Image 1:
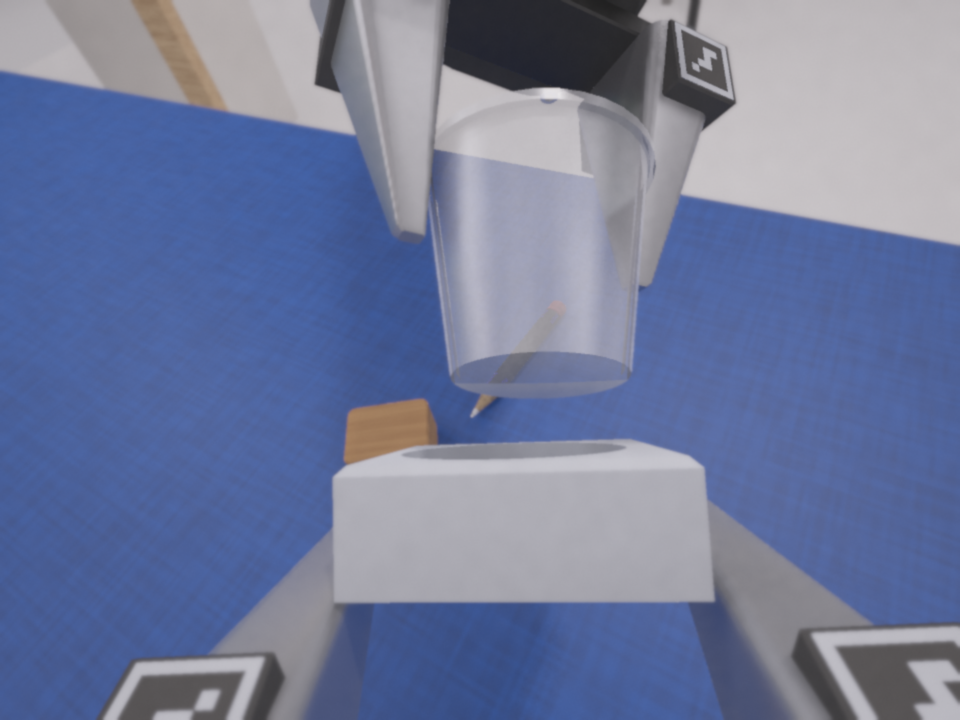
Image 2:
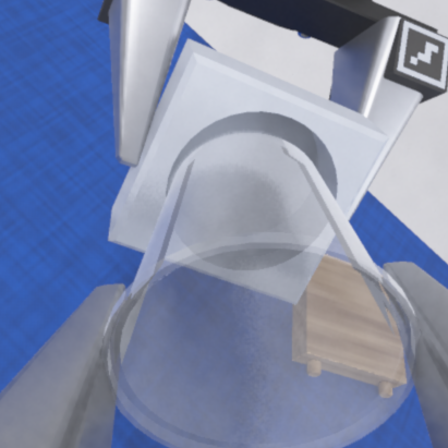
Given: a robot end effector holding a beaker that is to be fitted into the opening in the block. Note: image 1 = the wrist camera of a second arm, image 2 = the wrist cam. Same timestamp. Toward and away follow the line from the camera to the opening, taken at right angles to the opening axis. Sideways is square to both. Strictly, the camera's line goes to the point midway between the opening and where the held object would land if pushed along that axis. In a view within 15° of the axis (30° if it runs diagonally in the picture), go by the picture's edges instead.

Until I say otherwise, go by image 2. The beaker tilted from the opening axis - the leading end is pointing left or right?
Right
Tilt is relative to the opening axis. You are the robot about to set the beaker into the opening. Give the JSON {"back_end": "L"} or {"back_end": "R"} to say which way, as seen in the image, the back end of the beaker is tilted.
{"back_end": "L"}
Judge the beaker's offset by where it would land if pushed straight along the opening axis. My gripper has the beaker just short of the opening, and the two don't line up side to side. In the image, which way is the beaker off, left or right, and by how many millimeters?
Left, 1.8 mm
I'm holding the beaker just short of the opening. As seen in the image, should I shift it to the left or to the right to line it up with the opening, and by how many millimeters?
To the right, 1.8 mm
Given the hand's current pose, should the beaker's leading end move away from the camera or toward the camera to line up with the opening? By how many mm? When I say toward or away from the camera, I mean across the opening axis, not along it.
Away, 6.0 mm
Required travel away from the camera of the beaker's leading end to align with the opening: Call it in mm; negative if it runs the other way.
6.0
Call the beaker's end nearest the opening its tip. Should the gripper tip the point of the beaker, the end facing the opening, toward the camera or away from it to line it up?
Away from it
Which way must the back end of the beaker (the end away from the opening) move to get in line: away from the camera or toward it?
Toward it
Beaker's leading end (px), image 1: (539,378)
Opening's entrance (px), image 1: (512,449)
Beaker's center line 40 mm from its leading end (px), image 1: (534,187)
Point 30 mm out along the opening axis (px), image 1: (505,289)
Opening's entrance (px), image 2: (253,194)
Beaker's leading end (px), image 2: (246,199)
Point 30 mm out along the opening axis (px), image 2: (280,263)
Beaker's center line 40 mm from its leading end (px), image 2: (260,355)
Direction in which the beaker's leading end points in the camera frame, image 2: [-0.01, -0.46, 0.89]
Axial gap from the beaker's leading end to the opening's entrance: 12.7 mm
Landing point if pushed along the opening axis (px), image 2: (237,175)
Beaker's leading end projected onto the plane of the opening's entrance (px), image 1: (542,449)
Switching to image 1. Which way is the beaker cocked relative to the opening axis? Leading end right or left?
Left
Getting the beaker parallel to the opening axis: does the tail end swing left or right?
Left
